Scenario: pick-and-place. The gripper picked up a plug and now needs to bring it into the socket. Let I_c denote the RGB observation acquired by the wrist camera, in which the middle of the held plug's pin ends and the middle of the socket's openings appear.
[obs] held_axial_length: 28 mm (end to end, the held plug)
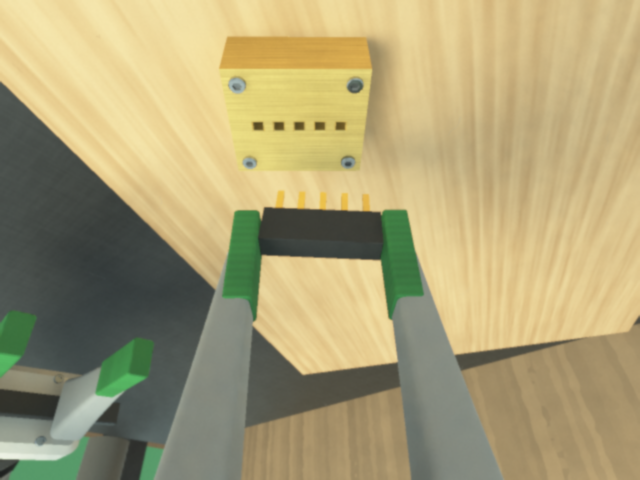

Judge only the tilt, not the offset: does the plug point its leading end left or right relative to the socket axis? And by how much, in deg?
4° right
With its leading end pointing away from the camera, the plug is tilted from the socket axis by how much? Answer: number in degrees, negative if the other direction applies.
4
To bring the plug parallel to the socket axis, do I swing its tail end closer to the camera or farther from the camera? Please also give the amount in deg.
4° farther
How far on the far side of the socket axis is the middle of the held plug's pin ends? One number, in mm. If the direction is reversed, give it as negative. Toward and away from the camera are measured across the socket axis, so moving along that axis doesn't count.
13.6
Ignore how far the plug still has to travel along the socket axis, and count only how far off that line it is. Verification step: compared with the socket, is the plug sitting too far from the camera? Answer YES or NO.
YES
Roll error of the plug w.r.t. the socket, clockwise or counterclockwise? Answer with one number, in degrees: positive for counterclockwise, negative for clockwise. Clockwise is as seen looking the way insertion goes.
0
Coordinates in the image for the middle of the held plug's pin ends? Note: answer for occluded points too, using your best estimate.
(323, 194)
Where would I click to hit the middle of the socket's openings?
(299, 126)
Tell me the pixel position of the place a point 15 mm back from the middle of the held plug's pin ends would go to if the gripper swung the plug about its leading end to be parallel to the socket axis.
(324, 224)
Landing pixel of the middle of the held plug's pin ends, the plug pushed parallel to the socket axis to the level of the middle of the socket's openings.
(322, 154)
